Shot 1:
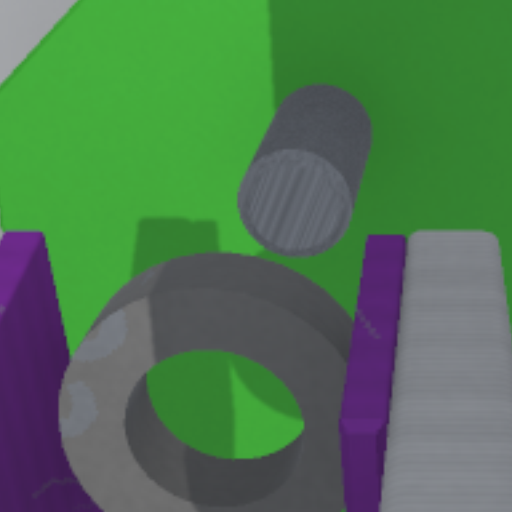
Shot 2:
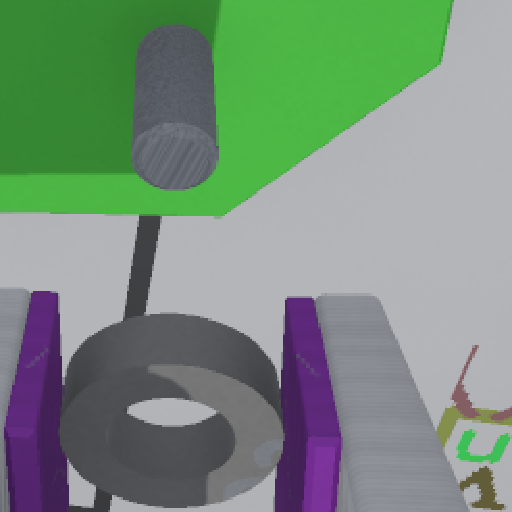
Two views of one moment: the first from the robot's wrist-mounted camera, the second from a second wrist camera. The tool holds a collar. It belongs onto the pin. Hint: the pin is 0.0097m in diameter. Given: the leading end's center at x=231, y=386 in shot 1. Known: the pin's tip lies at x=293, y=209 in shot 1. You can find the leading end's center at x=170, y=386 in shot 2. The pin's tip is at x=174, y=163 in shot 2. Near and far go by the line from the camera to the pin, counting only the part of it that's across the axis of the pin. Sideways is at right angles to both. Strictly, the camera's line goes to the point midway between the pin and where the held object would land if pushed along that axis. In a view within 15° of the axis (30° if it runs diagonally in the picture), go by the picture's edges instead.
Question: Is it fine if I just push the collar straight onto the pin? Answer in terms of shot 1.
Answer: Yes. It's lined up and straight, so push it straight on.
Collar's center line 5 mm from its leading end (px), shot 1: x=217, y=424
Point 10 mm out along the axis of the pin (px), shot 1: x=275, y=254
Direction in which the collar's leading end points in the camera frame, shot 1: [0.00, -0.43, 0.90]
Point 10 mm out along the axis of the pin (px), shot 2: x=174, y=224
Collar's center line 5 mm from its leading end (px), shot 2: x=170, y=432
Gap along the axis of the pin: 31.7 mm
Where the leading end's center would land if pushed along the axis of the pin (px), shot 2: x=171, y=161
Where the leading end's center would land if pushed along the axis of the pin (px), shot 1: x=297, y=212
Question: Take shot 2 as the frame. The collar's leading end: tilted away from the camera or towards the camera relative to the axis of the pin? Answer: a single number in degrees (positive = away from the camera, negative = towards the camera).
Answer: 0.1
